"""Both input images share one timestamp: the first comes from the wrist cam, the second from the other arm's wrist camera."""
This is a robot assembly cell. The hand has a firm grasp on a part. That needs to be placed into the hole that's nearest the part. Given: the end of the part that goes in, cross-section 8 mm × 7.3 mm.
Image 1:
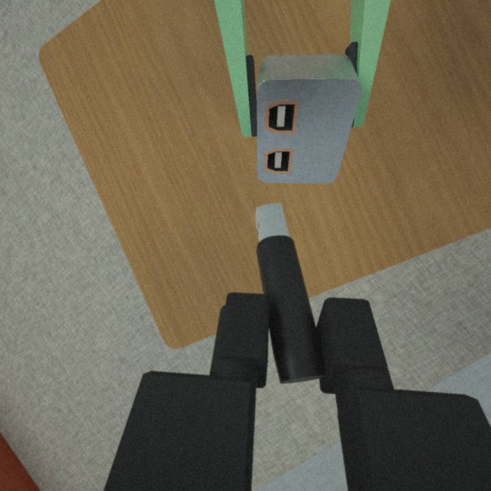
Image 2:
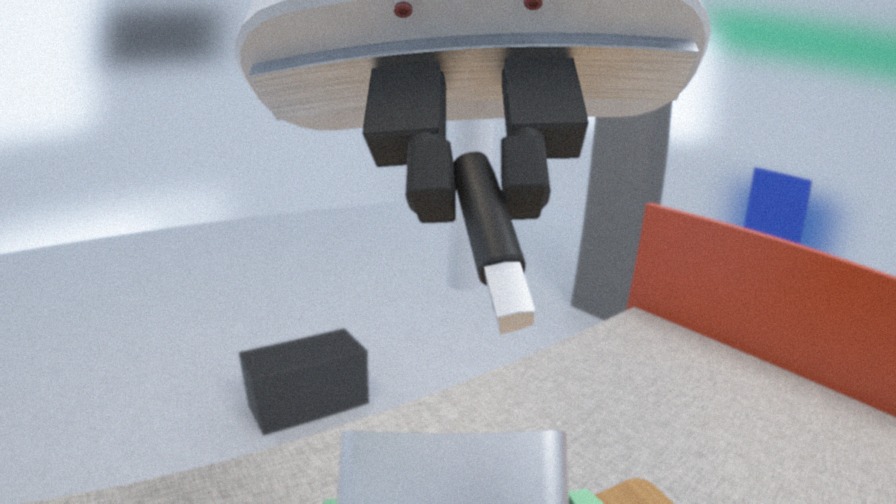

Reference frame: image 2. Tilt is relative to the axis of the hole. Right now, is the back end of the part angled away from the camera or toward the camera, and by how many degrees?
Away from the camera, 5 degrees

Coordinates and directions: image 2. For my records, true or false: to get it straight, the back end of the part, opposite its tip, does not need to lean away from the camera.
True

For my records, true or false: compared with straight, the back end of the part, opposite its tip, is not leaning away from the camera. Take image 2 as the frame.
False

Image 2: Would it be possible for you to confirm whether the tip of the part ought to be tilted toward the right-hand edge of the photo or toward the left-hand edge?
It ought to be tilted toward the left-hand edge.

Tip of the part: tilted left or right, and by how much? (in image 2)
Right by 11°

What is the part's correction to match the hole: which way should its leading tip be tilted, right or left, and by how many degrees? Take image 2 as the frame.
Left, 11 degrees

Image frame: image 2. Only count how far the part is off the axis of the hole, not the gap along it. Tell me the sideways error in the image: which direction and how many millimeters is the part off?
Right, 3 mm
